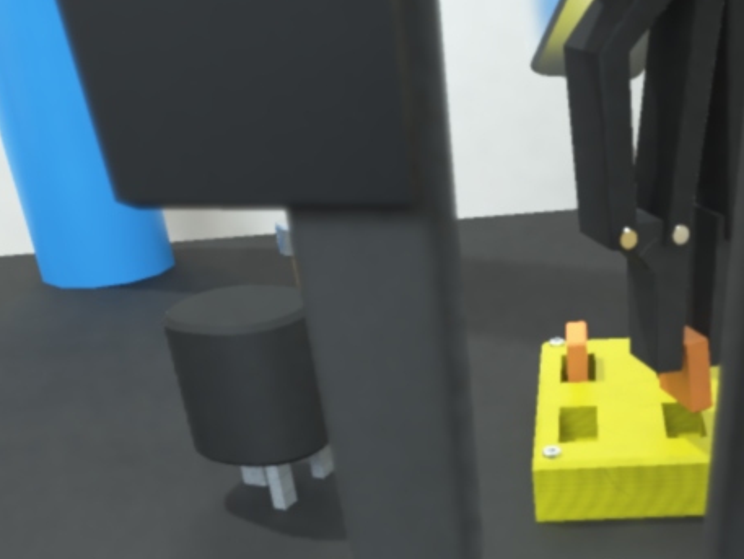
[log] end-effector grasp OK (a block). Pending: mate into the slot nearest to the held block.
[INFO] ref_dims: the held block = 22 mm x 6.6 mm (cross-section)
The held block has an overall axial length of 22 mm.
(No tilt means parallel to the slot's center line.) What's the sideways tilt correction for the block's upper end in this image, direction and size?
Right, 5°

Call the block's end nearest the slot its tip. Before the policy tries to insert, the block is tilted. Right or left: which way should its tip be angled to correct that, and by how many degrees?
Left, 5 degrees

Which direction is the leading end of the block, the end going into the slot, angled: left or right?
right

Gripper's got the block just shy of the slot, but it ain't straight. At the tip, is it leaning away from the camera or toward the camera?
Away

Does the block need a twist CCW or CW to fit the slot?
It needs a 22° twist CW.
